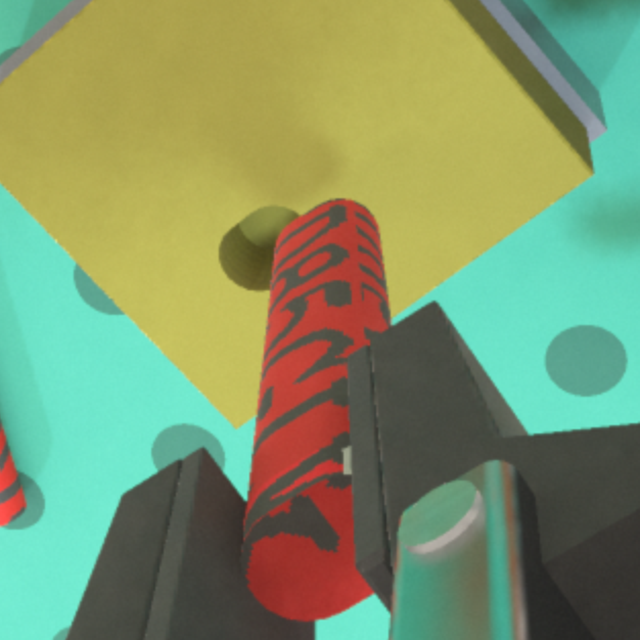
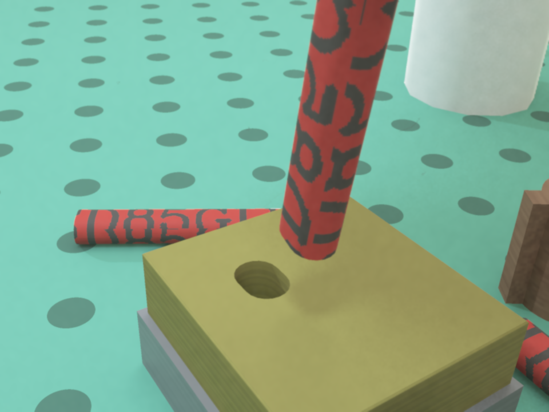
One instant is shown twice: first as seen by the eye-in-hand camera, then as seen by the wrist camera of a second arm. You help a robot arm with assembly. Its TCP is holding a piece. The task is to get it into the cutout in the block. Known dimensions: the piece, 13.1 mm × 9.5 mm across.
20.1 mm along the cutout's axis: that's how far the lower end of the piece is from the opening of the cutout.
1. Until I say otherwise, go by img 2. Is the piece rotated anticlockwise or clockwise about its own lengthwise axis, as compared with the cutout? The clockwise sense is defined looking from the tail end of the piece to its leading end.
Clockwise
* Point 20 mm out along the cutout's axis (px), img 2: (263, 202)
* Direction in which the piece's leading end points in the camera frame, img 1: [0.00, -0.26, 0.97]
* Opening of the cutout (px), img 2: (261, 279)
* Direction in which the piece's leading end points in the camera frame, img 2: [-0.12, 0.76, 0.63]
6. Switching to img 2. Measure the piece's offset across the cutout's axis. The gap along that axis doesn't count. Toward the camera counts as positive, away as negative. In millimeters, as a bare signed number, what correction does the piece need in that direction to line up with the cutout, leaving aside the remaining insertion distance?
-11.8
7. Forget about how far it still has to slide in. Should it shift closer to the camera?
No
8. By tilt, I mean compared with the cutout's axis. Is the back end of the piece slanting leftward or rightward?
It slants rightward.
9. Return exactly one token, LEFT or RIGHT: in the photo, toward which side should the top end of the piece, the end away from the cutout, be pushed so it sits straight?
LEFT
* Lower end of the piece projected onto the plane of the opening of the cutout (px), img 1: (345, 183)
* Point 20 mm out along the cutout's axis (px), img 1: (239, 316)
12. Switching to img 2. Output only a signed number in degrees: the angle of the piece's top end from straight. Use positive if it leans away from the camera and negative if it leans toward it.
-8
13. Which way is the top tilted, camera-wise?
Toward the camera.
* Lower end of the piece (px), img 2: (307, 236)
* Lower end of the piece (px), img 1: (327, 244)
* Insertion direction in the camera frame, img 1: [0.13, -0.36, 0.93]
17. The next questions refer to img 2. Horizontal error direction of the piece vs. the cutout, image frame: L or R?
R
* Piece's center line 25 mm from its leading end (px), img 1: (328, 321)
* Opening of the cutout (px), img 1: (266, 249)
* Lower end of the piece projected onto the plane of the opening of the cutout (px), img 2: (302, 316)
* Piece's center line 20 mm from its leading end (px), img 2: (325, 151)
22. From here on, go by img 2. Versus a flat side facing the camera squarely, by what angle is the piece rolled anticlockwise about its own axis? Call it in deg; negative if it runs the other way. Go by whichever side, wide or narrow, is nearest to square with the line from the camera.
+36
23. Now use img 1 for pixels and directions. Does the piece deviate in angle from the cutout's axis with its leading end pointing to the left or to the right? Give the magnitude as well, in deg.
Left, 5°
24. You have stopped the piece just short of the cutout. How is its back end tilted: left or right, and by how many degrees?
Right, 5°
